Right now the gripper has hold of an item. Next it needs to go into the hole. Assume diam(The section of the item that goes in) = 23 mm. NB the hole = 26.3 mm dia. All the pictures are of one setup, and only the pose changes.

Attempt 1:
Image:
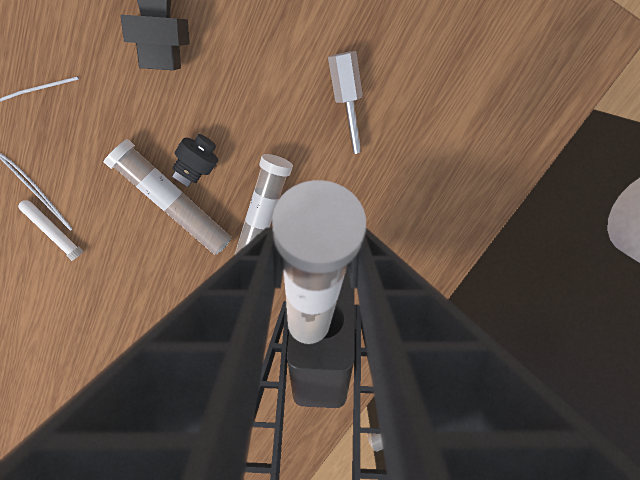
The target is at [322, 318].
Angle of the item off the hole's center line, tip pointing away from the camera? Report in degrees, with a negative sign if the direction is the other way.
+11
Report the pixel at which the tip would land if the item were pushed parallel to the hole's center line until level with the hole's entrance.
[309, 338]
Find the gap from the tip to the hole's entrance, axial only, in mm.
20.4 mm

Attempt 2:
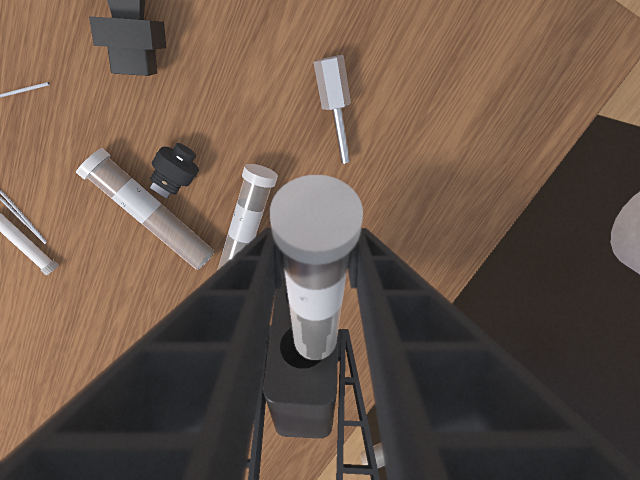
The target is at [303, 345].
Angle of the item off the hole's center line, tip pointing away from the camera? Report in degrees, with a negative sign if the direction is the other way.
+6
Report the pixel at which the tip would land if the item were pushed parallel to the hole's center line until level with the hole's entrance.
[315, 346]
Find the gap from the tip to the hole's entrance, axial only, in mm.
9.8 mm

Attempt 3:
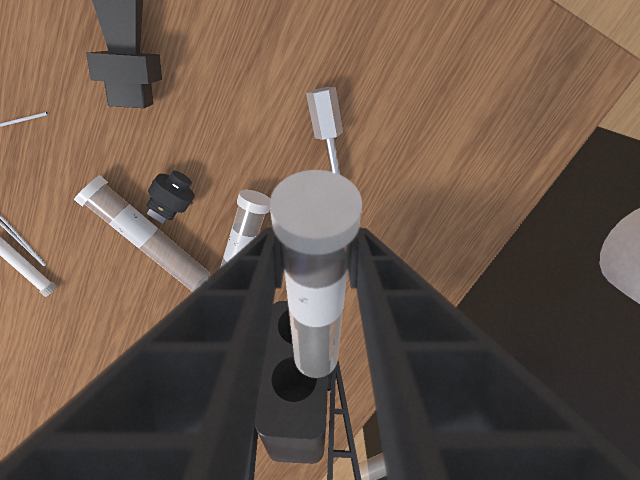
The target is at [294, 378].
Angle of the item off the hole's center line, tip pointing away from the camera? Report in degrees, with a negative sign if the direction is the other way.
0
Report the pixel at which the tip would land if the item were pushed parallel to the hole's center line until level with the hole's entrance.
[316, 375]
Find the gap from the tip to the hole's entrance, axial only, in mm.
28.1 mm

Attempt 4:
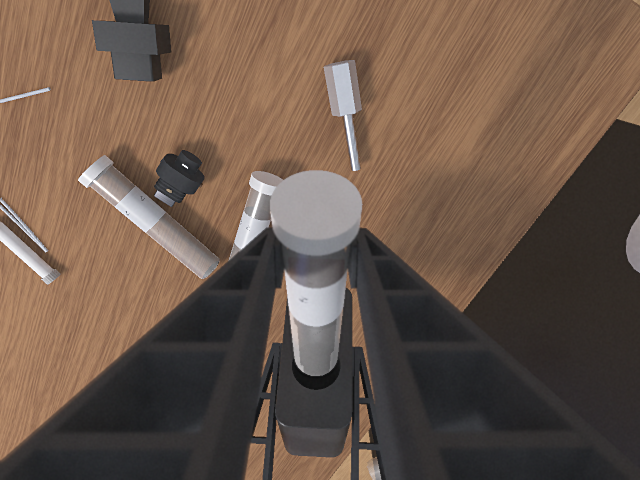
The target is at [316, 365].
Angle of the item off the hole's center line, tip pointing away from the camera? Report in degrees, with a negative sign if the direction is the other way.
0
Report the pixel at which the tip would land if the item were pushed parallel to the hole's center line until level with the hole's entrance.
[316, 360]
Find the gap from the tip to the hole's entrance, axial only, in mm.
7.3 mm

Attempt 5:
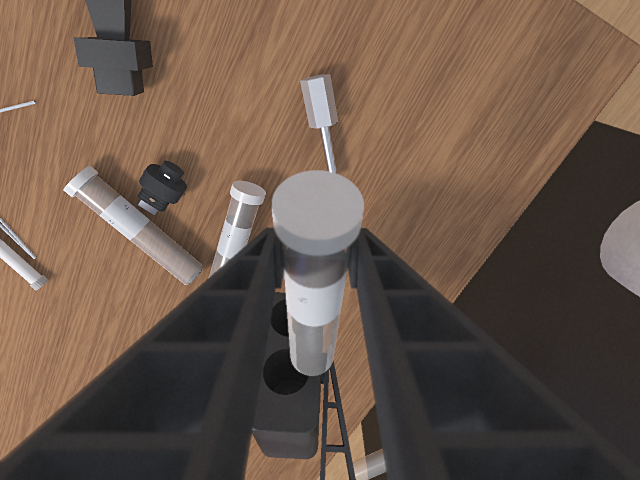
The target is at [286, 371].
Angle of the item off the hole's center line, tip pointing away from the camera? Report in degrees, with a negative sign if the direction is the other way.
0
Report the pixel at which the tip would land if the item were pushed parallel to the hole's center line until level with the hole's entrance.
[312, 367]
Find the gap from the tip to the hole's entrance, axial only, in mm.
18.8 mm

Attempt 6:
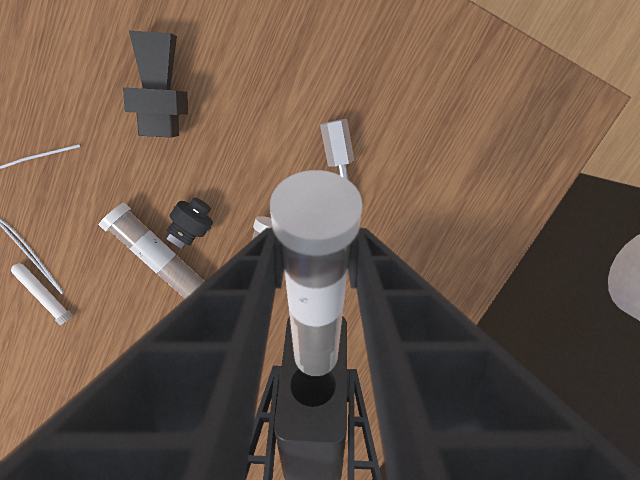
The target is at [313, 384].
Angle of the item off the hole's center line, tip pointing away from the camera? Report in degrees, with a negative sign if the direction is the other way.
+9
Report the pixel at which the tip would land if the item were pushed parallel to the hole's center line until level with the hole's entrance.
[316, 382]
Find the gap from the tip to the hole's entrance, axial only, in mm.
29.8 mm
